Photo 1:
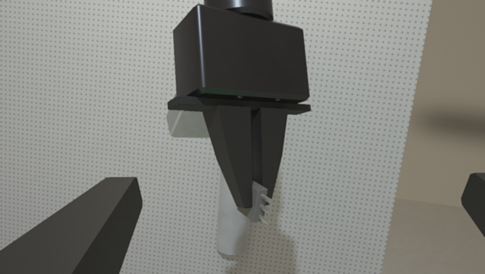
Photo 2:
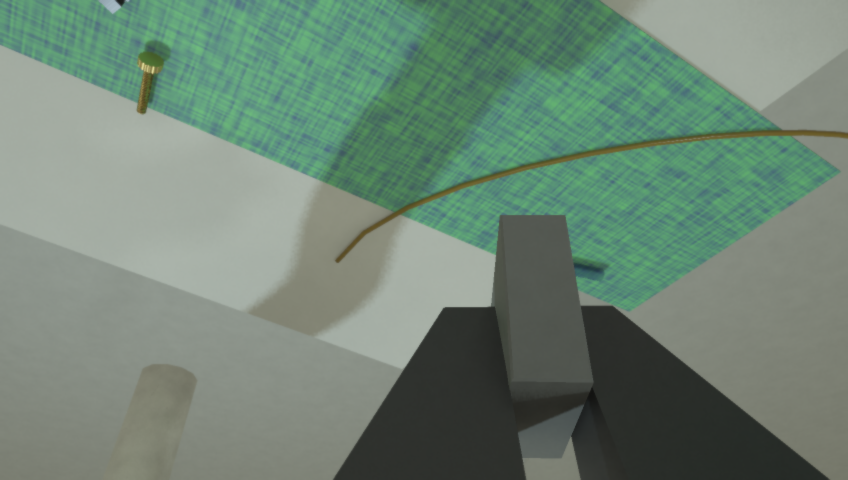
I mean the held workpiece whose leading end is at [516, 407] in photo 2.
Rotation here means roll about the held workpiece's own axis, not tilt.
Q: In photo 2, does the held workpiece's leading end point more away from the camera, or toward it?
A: away
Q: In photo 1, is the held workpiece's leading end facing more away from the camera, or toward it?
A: toward
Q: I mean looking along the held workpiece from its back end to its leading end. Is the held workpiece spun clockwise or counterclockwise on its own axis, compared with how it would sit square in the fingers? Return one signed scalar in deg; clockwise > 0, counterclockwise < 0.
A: 2
